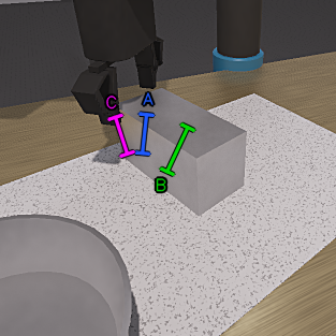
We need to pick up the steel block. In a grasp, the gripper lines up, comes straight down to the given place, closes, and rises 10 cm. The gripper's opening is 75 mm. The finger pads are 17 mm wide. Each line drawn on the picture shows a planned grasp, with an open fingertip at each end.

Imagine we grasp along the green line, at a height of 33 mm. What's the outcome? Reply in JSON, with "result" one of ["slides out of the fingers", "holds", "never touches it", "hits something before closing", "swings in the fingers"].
{"result": "hits something before closing"}
